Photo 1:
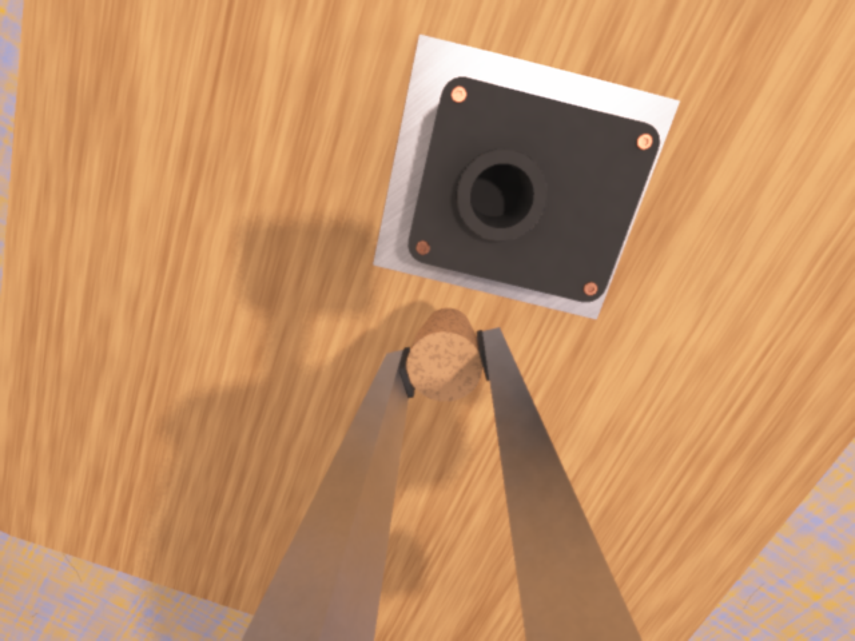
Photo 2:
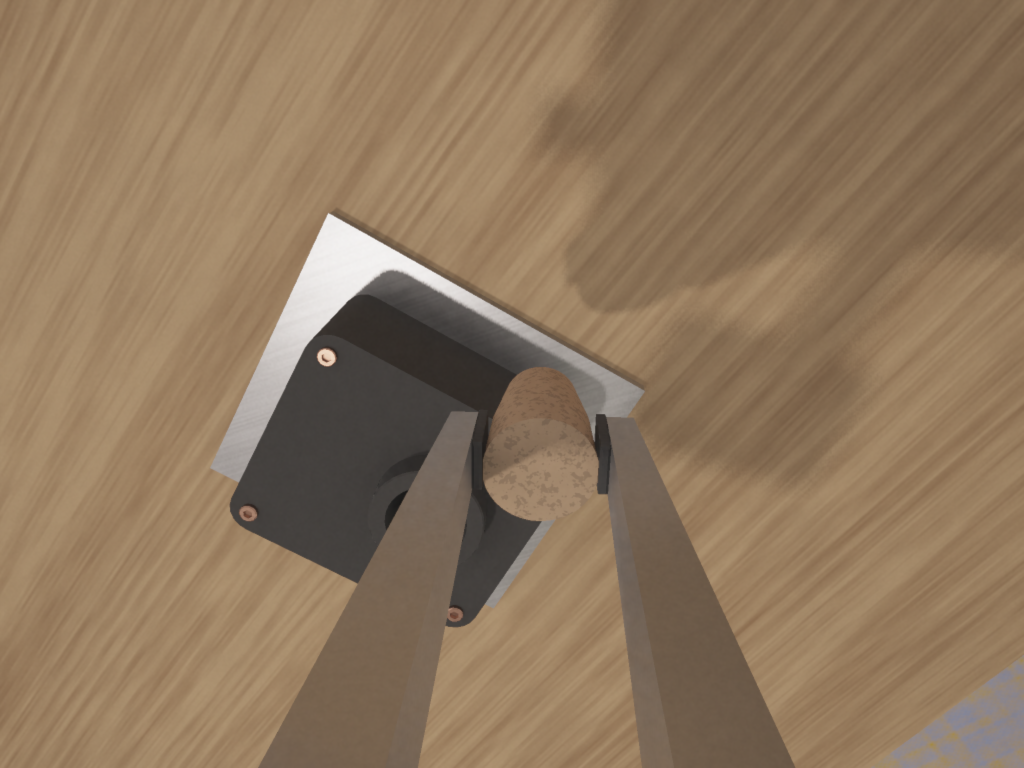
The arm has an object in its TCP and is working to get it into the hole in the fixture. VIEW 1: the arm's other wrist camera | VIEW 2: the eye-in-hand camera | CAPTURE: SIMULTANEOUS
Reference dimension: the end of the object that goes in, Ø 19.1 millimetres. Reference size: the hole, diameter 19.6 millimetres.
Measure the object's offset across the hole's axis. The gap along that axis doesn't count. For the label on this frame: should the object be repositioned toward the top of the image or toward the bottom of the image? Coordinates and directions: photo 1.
Top

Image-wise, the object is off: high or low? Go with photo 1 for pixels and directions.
Low

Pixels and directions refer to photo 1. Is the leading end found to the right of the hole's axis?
no

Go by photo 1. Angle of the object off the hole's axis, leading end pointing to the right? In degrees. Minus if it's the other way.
1

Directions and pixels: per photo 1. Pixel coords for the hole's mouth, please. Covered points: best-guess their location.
[501, 196]

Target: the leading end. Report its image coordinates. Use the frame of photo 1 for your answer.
[448, 329]

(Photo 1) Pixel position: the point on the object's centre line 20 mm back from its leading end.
[445, 353]

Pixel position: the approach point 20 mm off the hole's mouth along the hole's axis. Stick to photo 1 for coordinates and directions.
[508, 203]

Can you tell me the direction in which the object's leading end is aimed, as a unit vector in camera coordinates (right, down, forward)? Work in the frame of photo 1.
[0.07, -0.32, 0.95]

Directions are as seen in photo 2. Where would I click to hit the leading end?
[540, 400]

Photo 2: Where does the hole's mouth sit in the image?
[425, 523]

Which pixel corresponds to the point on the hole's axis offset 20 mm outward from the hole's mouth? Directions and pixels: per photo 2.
[410, 575]

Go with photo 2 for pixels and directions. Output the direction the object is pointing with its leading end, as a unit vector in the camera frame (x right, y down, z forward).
[0.04, -0.39, 0.92]

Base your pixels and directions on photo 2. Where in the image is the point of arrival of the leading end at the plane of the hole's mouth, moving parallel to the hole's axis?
[541, 387]

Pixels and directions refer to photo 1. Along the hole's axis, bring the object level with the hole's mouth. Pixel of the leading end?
[448, 322]

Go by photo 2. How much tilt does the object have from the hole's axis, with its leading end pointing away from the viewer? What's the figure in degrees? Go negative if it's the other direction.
-1

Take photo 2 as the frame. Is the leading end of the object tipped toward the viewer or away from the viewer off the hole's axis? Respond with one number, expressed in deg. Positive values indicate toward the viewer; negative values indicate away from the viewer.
1

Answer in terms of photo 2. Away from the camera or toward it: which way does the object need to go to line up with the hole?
away

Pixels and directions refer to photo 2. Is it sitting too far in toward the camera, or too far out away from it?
Too far in toward the camera
